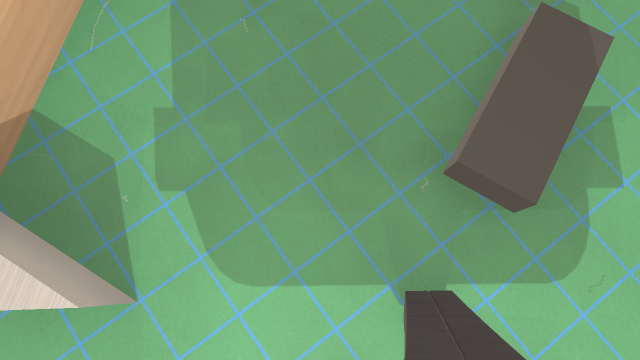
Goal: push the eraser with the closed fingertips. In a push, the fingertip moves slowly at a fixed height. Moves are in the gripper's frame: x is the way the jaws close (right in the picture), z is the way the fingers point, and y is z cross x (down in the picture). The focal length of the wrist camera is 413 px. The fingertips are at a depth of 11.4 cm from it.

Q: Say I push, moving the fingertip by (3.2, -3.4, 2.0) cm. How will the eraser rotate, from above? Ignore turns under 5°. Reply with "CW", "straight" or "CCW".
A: CCW

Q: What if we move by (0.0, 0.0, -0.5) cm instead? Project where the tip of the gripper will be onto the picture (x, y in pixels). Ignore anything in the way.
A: (433, 312)

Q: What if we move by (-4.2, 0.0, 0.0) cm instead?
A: (274, 304)
